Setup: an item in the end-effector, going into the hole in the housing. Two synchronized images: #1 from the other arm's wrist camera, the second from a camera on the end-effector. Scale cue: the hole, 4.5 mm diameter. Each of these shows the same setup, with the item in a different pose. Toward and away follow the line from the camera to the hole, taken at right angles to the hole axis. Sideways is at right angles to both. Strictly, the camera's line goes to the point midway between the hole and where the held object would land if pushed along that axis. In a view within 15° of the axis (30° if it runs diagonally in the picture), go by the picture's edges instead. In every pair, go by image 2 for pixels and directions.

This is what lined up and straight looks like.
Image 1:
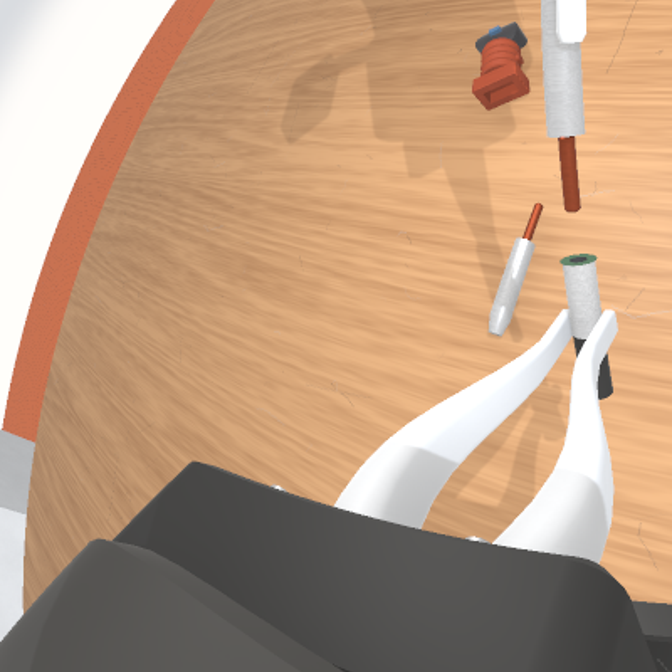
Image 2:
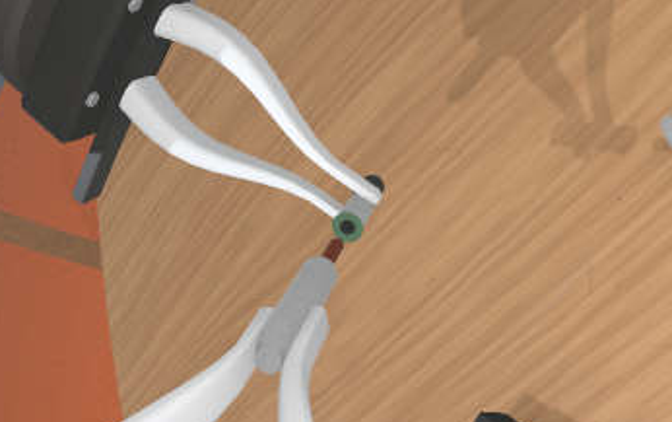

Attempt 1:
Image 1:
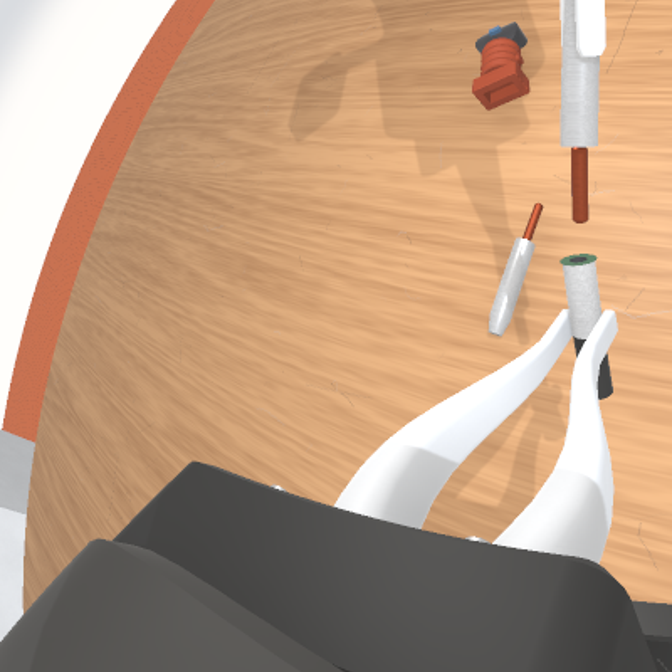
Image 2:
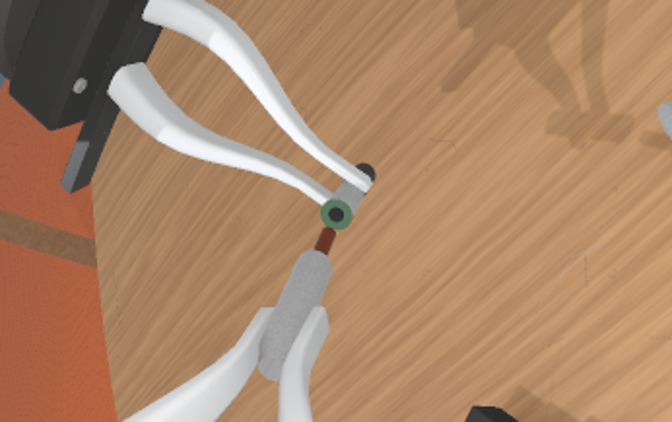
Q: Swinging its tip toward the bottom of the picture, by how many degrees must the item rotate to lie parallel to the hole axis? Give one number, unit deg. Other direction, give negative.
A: +5
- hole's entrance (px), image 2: [336, 214]

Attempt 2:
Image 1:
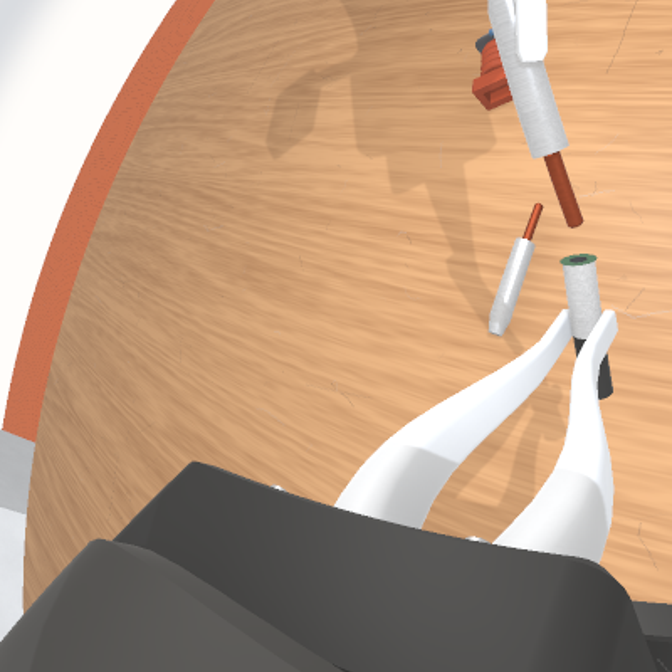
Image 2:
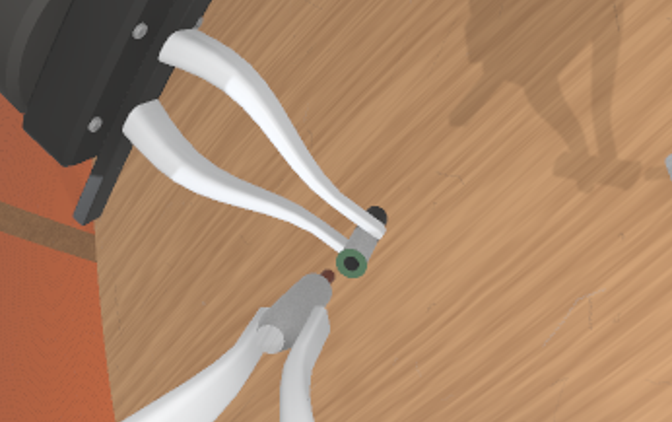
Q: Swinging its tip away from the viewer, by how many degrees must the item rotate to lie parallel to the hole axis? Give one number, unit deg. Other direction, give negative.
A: -13
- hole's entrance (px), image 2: [351, 263]

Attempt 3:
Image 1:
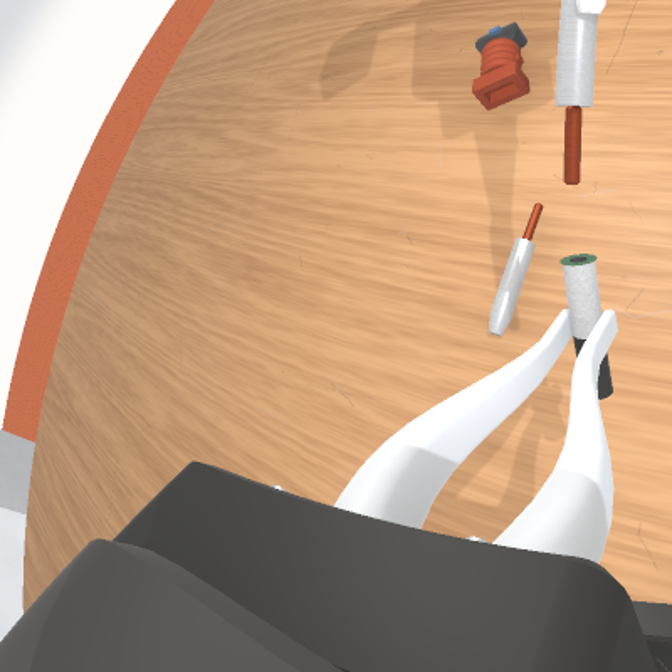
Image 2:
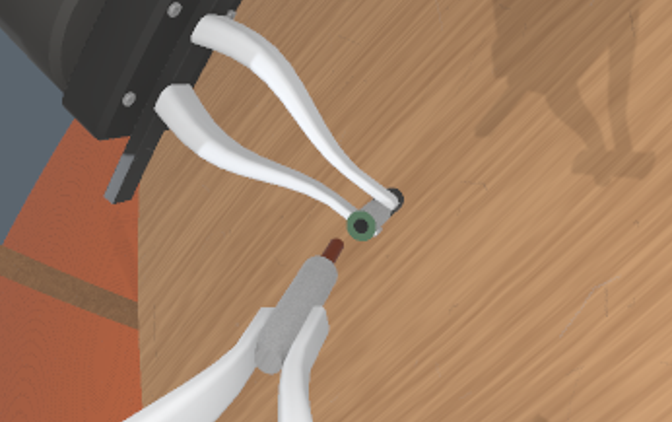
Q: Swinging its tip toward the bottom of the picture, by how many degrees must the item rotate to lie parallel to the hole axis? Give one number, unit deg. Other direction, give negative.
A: +7
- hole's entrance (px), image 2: [361, 226]

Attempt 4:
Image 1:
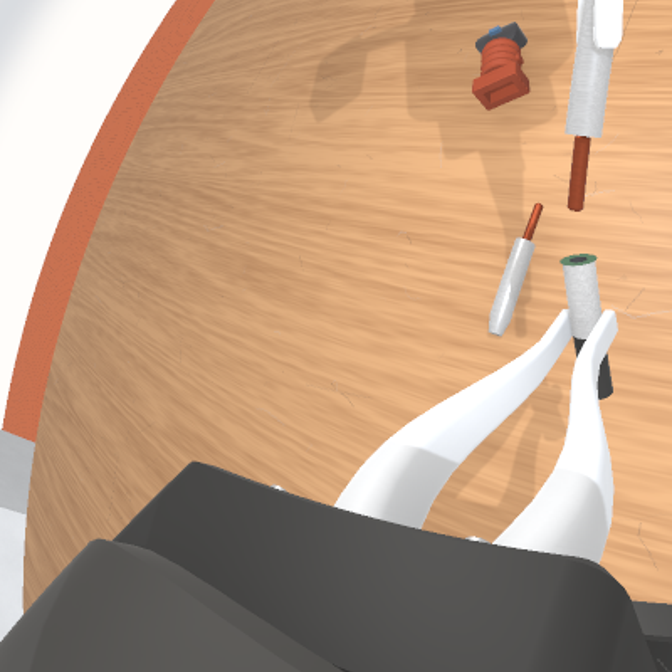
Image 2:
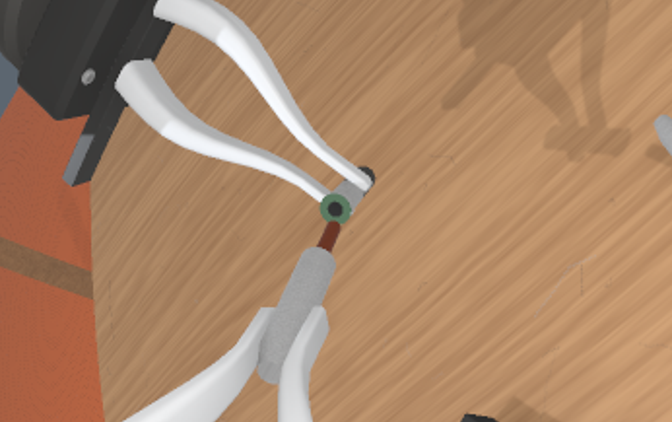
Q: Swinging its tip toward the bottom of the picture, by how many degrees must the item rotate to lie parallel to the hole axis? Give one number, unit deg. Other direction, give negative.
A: +12
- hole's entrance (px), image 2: [335, 209]
